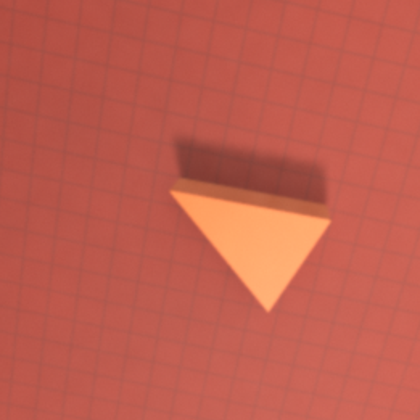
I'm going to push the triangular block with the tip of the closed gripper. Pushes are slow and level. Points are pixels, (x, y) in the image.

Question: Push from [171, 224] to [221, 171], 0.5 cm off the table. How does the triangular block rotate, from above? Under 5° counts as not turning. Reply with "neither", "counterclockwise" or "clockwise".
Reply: clockwise
